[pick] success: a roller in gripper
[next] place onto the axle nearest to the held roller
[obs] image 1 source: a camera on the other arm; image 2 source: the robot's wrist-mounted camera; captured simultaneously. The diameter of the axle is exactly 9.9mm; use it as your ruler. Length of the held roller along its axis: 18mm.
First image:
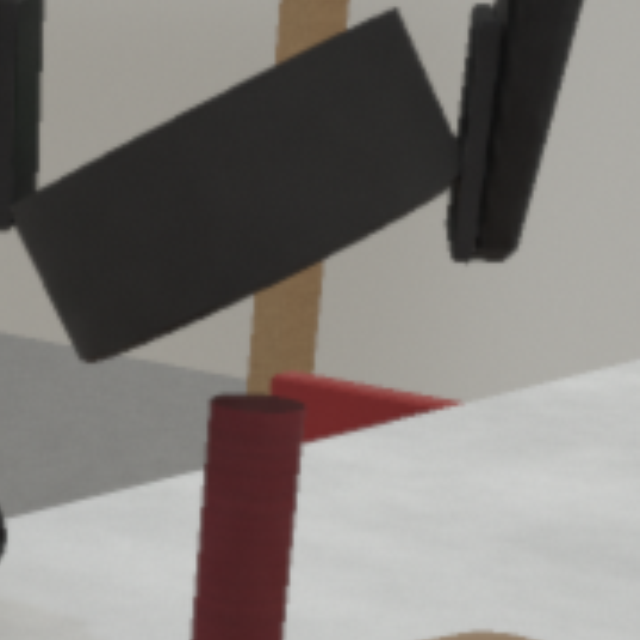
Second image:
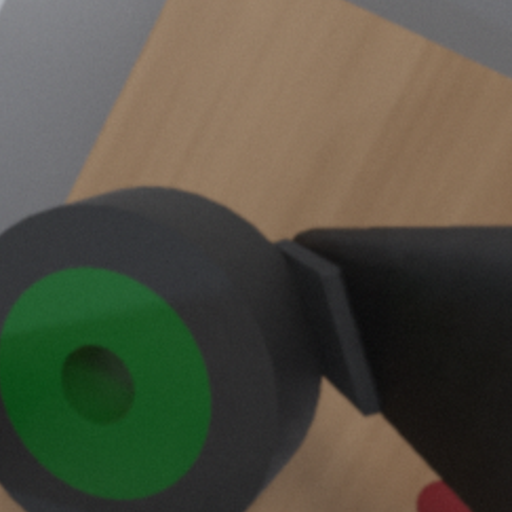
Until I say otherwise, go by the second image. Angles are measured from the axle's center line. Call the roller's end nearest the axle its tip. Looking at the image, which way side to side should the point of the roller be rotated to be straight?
Left

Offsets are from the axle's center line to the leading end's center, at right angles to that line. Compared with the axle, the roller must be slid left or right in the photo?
Right

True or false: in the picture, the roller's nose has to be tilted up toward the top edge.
False

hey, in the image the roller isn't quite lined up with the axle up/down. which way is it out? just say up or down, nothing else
up

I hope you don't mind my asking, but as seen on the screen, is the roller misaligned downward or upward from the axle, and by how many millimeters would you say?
Upward, 10.9 mm

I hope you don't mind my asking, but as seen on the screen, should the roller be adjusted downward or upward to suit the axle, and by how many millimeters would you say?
Downward, 10.9 mm
